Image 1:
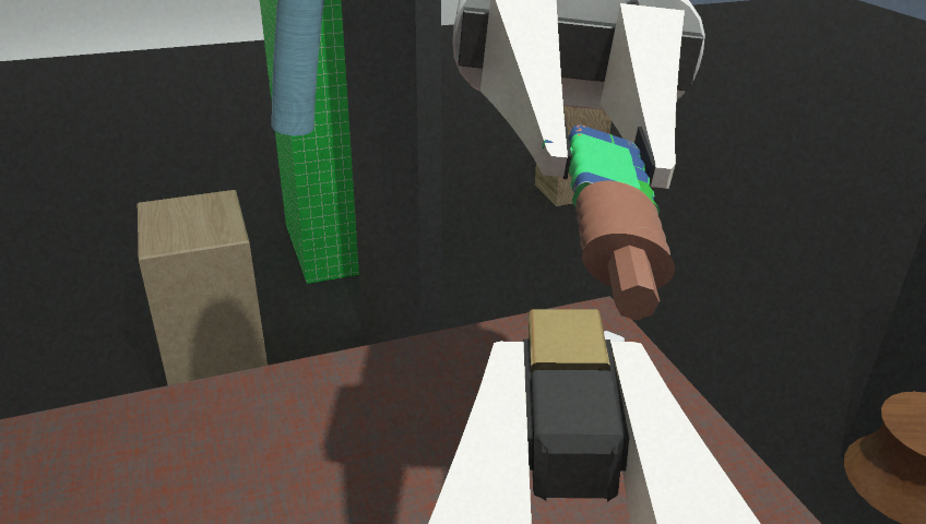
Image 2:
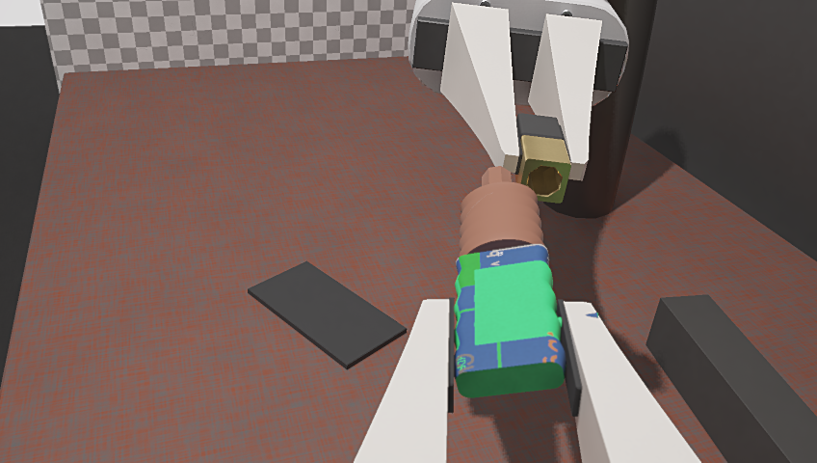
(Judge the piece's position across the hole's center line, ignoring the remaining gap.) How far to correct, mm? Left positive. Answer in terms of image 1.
15.0 mm
